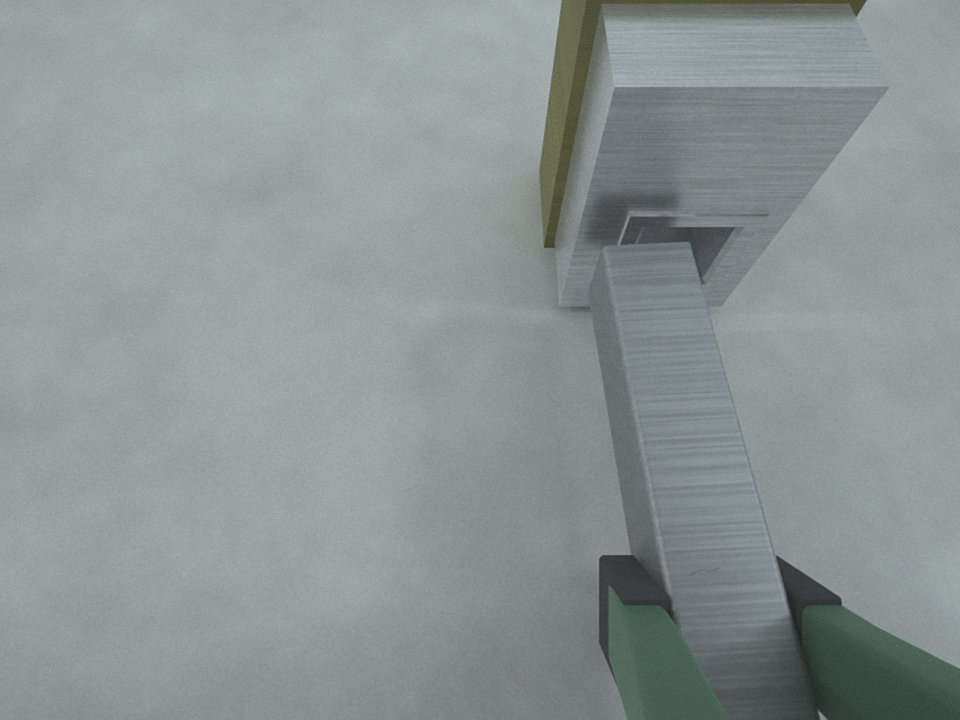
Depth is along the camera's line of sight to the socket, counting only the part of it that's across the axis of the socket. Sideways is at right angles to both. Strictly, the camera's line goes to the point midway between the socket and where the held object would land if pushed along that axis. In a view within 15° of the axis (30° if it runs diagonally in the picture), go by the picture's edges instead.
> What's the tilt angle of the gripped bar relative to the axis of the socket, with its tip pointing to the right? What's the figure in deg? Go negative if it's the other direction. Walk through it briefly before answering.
Tip at (636, 270)
50 mm back along its center line: (680, 479)
If it were straight, that would be at (667, 480)
The difference has a component of 12.9 px to the right
At about 5.33 px/mm, that's 12.9 / 5.33 = 2.4 mm
Its rear end leans asin(2.4 / 50) = 3° that way, so its tip points to the left
Answer: -3
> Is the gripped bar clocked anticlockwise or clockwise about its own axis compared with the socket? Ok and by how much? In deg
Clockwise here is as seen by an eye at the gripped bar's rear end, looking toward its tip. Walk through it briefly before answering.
Across its tip, its midline runs from (594, 272) to (677, 268)
Matched to the socket, that would run from (594, 272) to (677, 268)
So it's rolled about 0°
Answer: 0 degrees
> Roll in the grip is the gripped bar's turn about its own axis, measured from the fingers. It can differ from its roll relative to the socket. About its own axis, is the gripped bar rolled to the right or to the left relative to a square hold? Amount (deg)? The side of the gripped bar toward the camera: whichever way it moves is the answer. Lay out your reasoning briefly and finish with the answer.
Across its tip, its midline runs from (594, 272) to (677, 268)
Square in the fingers, that would run from (594, 272) to (677, 268)
So it's rolled about 0°
Answer: 0 degrees
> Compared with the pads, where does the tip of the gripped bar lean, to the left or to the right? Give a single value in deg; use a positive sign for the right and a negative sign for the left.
-3
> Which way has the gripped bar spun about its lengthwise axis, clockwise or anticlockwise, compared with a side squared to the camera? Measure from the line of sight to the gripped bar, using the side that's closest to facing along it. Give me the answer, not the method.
clockwise
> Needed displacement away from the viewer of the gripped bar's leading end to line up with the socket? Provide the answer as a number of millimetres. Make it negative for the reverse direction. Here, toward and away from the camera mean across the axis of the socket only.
7.8
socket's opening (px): (676, 258)
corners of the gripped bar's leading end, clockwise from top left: (602, 245), (692, 241), (665, 291), (587, 295)
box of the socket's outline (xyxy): [623, 230, 737, 282]
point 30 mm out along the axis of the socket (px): (697, 367)
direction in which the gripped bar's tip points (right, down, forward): [-0.05, -0.90, 0.43]
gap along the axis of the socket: 6.3 mm
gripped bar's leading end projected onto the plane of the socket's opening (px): (632, 248)
